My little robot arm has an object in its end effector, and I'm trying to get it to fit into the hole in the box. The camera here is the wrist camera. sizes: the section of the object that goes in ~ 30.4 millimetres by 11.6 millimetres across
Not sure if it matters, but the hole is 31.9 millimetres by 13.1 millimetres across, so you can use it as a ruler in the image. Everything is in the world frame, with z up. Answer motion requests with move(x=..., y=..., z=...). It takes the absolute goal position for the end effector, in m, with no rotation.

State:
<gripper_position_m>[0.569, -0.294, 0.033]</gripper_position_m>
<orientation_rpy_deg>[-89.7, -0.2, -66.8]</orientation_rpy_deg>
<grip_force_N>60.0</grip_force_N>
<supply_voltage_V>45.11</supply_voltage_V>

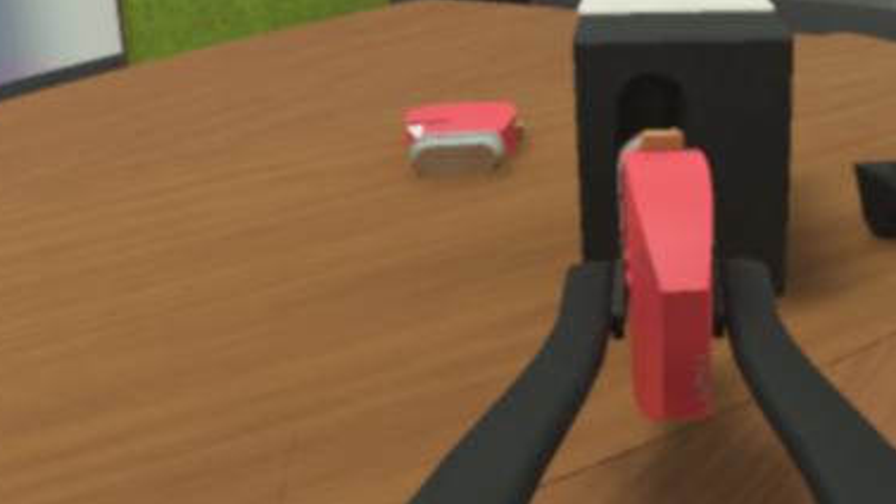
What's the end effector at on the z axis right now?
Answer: 0.033
